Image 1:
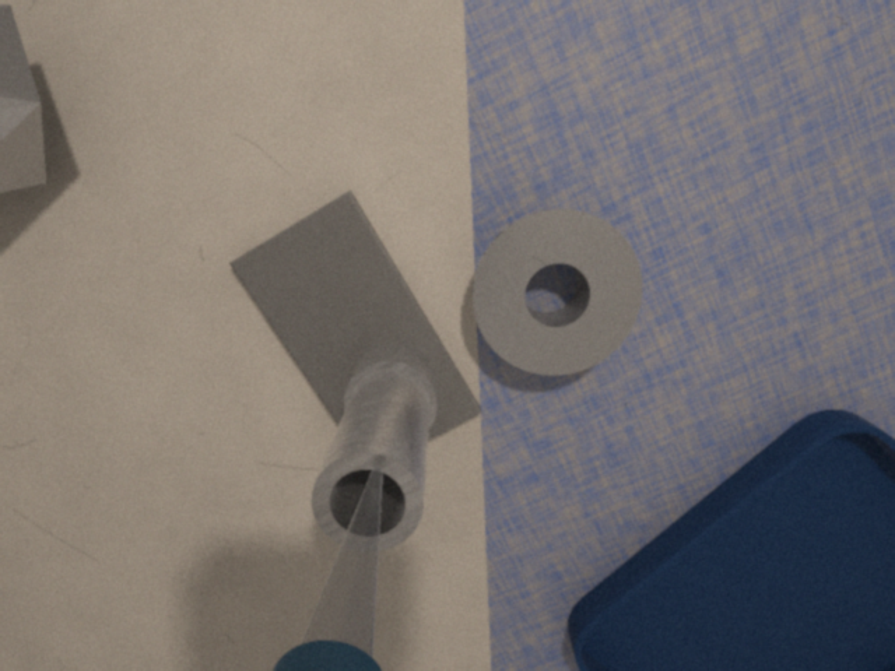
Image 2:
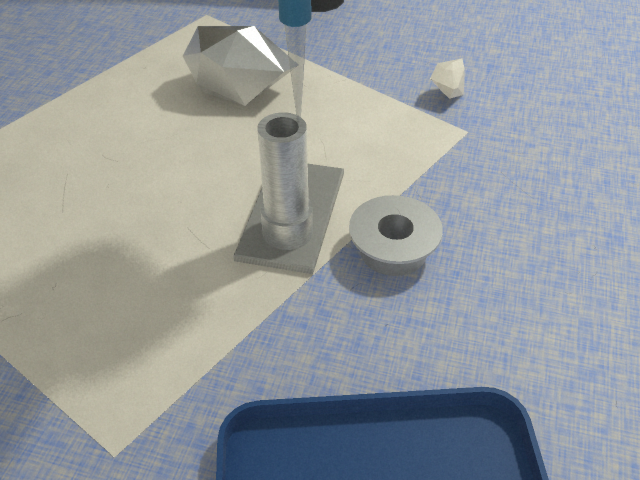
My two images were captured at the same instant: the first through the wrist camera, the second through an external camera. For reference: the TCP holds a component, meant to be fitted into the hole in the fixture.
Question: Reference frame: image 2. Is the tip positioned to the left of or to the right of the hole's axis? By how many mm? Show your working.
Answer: Tip at [298, 118], hole at [282, 127]
Gap along the axis ≈ 1.3 mm
Pushed straight in, it lands at [298, 121]
Its miss has a component of 17.1 px to the right
Scale that way ≈ 2.08 px/mm
Offset = 17.1 / 2.08 = 8.2 mm
Answer: 8.2 mm right
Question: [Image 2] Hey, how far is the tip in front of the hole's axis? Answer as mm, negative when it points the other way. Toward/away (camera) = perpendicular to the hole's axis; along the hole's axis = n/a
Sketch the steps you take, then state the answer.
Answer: Image 2: tip at [298, 118], hole at [282, 127]
Image 1: tip at [378, 468], hole at [367, 503]
Let g be the gap along the axis, d the offset away from image 2's camera, and s the offset to the right in image 2
s ≈ 8.2 mm
In image 2 it looks 3.6 mm out along the axis: 0.8 g + 0.61 d - 0.01 s = 3.6
In image 1 it looks 0.5 mm across the axis (right is positive): -0.86 d + 0.51 s = 0.5
Solving: g = 1.3 mm, d = 4.3 mm
Answer: -4.3
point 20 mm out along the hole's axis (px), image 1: [353, 564]
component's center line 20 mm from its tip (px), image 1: [365, 525]
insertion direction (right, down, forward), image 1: [0.00, -0.28, 0.96]
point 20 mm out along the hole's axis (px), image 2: [280, 92]
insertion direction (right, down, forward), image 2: [0.01, 0.69, 0.72]
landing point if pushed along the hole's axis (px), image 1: [378, 465]
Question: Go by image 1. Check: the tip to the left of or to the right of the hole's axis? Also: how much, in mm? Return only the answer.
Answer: 0.5 mm right
